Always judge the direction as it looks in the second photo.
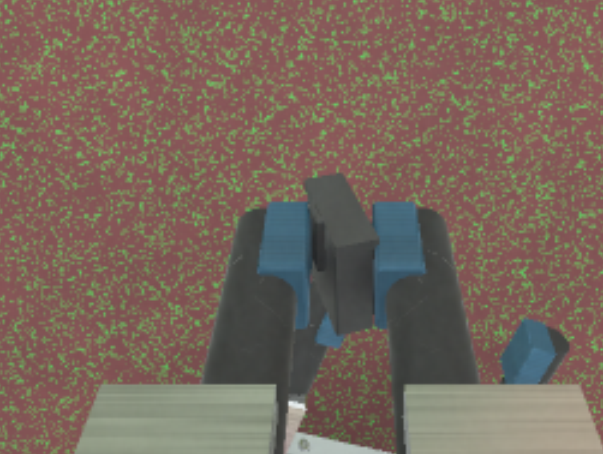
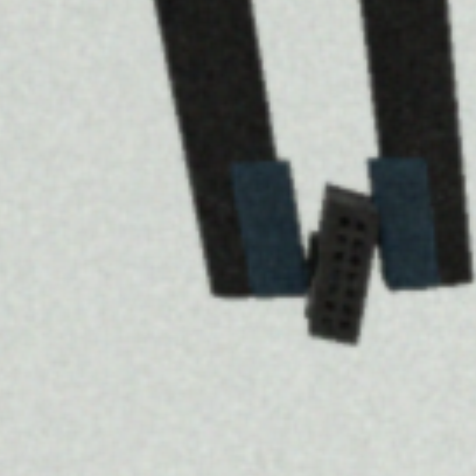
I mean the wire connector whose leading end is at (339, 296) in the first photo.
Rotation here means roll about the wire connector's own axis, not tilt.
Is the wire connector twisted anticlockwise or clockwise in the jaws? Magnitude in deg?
17.5° clockwise
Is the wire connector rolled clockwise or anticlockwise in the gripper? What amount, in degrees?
17.5° clockwise
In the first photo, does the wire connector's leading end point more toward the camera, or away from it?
Away
